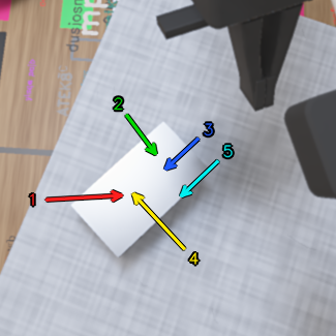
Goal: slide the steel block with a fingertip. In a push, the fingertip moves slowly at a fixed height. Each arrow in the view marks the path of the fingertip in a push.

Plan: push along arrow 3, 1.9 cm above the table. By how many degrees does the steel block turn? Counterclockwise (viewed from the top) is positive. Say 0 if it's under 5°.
0
